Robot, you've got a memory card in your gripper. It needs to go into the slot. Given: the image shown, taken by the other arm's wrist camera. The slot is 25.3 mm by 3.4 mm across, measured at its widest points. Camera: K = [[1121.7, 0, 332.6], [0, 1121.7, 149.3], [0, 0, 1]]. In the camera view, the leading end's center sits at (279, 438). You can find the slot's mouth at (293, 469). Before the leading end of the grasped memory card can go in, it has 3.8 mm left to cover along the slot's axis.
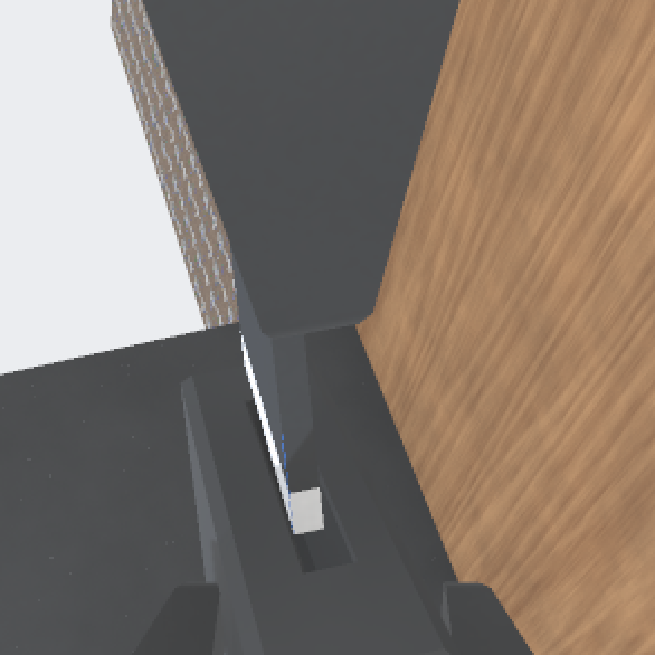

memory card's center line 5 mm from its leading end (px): (273, 382)
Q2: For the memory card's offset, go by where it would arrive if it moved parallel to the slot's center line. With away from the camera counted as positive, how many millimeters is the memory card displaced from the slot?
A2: -1 mm
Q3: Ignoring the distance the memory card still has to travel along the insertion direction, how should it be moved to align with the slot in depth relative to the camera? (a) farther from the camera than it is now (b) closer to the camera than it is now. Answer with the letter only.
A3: a
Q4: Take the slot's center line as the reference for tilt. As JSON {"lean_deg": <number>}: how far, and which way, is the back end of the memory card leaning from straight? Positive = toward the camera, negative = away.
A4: {"lean_deg": 3}
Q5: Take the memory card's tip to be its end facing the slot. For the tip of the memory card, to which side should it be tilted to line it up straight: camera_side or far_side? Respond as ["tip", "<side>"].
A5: ["tip", "camera_side"]
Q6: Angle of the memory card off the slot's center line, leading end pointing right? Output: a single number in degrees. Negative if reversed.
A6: 1
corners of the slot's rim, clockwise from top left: (246, 398), (283, 391), (353, 560), (305, 570)
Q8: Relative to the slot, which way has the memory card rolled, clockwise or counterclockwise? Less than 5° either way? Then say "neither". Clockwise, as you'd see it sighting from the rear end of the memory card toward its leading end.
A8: neither
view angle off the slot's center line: 58°
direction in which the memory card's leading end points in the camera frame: [0.08, 0.94, 0.33]
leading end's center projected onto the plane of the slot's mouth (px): (283, 480)
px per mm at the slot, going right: 12.5
